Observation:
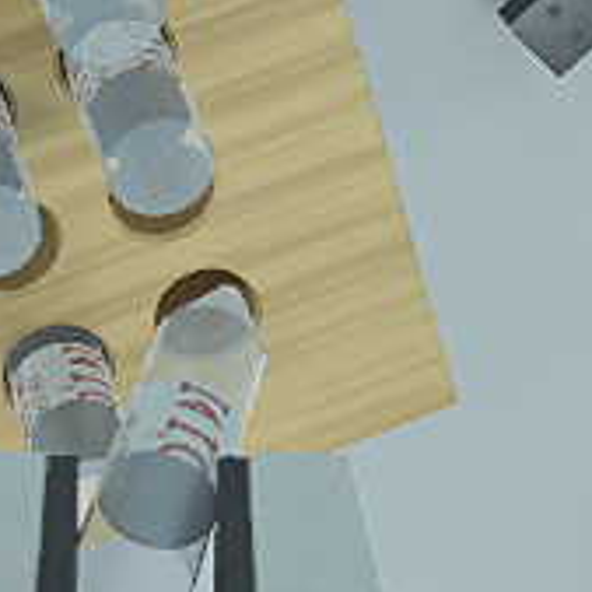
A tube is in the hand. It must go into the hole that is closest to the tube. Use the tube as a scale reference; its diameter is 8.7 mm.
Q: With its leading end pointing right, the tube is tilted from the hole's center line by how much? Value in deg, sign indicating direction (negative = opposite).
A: 23.1

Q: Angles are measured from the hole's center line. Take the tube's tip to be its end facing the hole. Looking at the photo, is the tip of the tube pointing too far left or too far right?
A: It's pointing too far right.

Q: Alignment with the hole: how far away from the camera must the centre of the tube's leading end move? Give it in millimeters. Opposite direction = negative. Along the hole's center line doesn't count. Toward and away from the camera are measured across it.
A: 2.0

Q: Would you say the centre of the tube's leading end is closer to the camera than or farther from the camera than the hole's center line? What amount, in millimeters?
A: Closer, 2.0 mm

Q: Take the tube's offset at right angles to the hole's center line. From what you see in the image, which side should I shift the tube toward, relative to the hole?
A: The left

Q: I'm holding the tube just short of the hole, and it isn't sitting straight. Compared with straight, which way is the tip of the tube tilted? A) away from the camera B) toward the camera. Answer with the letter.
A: A

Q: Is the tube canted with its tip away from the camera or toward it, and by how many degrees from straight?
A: Tip away from the camera, 7.5°
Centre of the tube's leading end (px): [228, 296]
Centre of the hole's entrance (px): [162, 191]
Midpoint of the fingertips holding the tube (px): [147, 510]
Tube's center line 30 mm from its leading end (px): [143, 538]
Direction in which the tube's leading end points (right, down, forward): [0.13, -0.47, 0.87]
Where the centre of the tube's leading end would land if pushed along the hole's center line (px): [173, 165]
